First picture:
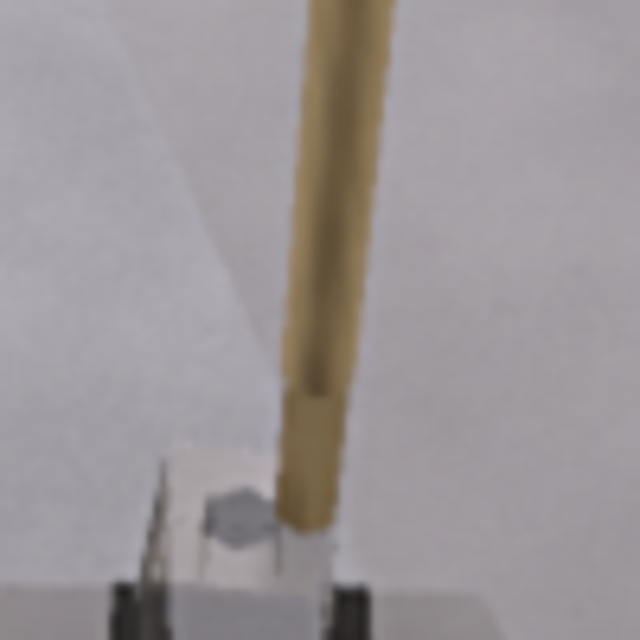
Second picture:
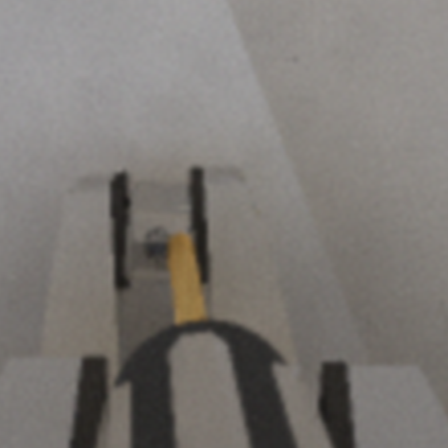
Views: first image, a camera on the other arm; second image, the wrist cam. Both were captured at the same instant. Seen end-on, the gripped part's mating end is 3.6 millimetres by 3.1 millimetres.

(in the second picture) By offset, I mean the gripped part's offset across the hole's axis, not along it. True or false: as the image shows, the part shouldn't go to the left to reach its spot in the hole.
False
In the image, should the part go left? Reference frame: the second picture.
Yes
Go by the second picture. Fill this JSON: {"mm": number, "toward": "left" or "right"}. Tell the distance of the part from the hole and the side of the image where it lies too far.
{"mm": 3.2, "toward": "right"}
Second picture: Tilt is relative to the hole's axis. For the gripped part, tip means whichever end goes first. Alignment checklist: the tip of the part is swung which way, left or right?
left
